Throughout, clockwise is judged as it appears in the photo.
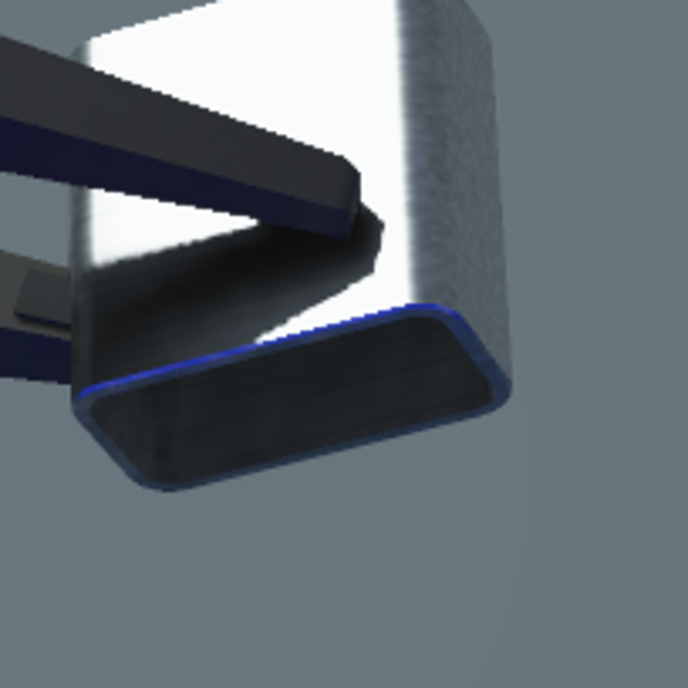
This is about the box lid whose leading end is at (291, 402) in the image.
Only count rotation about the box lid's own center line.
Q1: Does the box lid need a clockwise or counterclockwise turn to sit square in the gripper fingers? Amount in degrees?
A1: 22° clockwise

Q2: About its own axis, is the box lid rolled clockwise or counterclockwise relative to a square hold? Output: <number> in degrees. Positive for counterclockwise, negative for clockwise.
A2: 22
